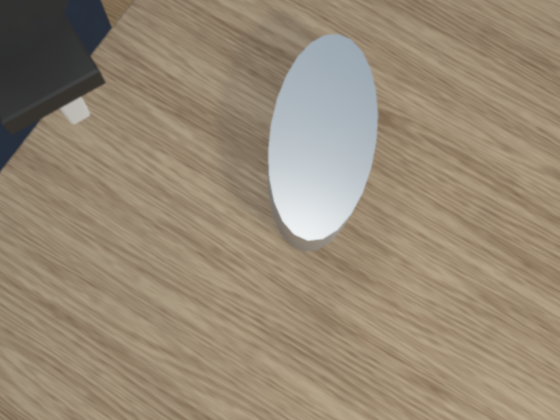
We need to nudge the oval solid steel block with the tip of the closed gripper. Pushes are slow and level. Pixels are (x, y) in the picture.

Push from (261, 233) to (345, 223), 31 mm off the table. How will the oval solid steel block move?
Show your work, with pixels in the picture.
In the picture, it goes mostly right.
The center of mass is at (320, 142). Projected to the push's height, it's at (322, 135).
The push's line passes below the center of mass.
Pushing right, below the center of mass, turns it counterclockwise.
Answer: It slides, and turns counterclockwise by about 25° (seen from above).
